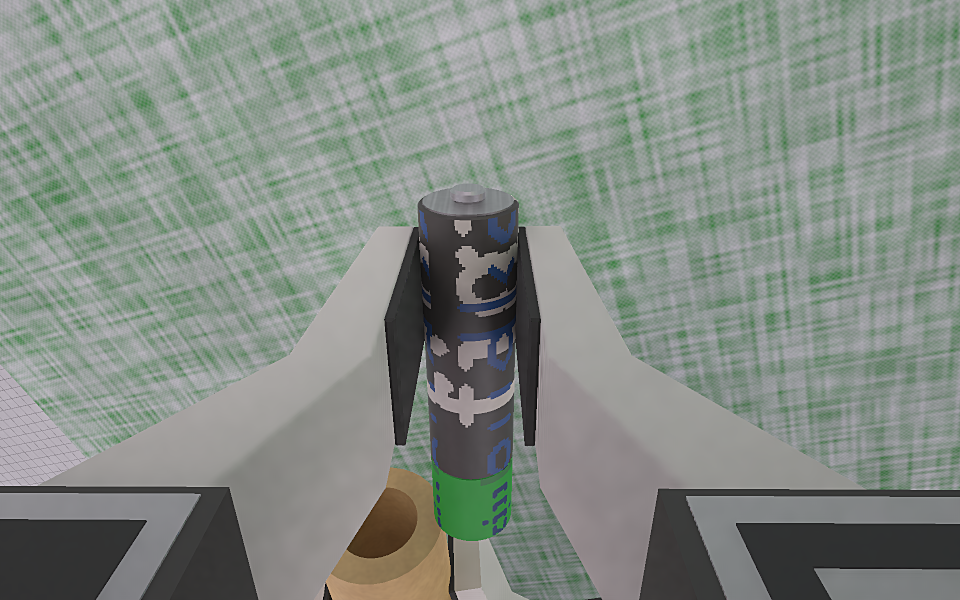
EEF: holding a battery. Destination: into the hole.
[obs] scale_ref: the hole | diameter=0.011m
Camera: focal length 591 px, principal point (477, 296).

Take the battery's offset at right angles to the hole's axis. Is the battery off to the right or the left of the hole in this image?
The right
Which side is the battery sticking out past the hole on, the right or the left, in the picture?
right
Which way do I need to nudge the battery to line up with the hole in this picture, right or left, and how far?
Left, 12.9 mm
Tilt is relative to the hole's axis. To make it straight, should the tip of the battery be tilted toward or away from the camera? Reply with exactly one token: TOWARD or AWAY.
AWAY
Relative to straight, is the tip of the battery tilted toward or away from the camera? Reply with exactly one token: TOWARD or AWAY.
TOWARD
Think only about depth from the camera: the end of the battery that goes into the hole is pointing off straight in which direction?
Toward the camera
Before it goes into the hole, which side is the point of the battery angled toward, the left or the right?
It's angled toward the left.
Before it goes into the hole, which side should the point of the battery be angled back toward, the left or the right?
It should be angled back toward the right.
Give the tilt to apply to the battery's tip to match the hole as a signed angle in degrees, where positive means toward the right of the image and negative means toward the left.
+4°
